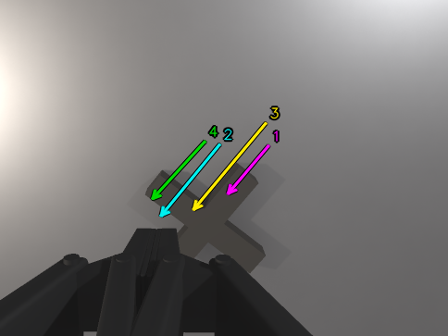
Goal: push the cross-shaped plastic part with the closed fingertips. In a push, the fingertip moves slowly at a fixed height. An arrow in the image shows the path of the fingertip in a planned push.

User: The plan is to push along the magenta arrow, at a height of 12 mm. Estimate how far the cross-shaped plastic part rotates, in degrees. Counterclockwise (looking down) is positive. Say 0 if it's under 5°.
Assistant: 0
